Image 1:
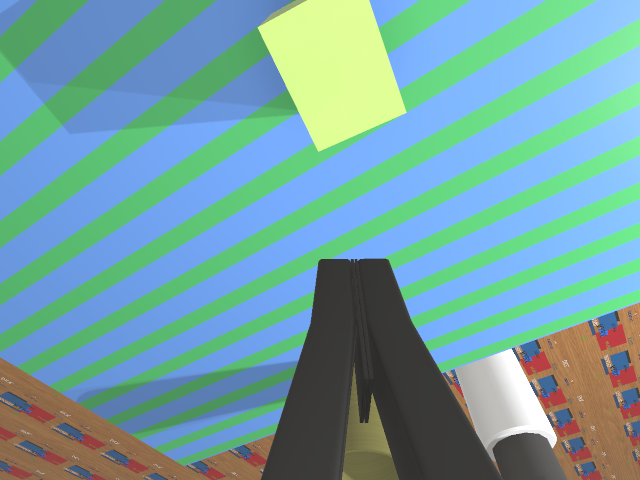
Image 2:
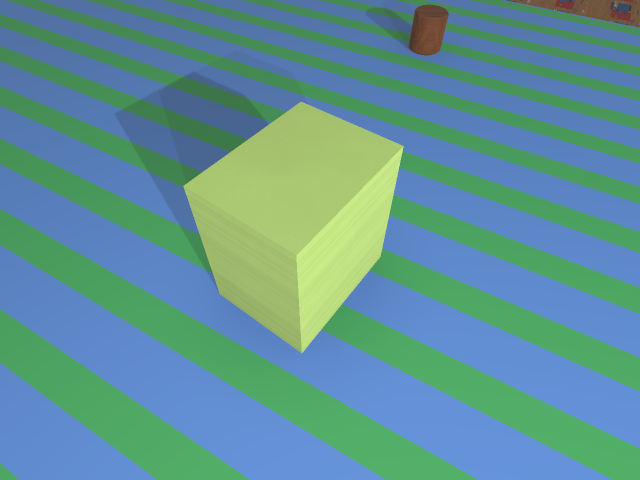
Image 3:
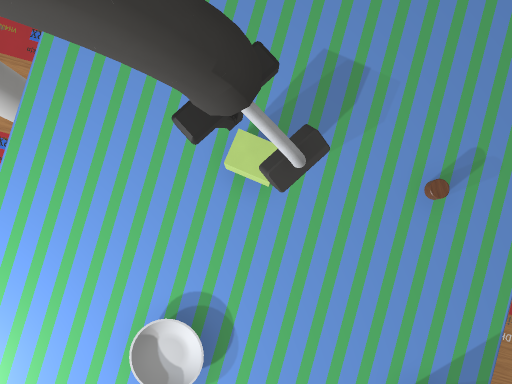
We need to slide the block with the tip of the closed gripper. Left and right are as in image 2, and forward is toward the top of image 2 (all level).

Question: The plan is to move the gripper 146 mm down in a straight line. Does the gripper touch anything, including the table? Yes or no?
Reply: Yes
